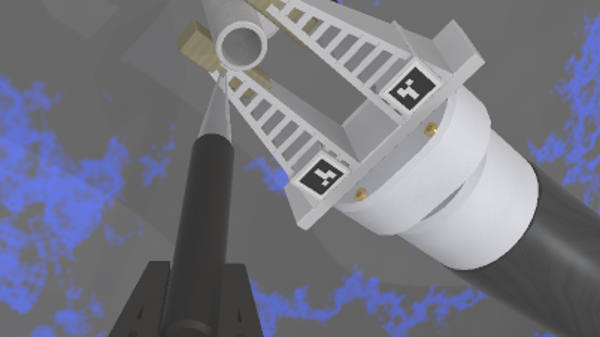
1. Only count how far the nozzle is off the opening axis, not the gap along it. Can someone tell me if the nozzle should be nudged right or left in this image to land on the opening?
It should be nudged right.
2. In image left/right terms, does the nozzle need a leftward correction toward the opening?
No
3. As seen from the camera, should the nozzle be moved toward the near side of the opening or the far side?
near
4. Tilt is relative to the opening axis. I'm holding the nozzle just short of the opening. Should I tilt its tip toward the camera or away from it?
Toward the camera.
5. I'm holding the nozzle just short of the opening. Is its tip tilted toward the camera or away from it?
Away from the camera.
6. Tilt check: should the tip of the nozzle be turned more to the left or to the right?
left
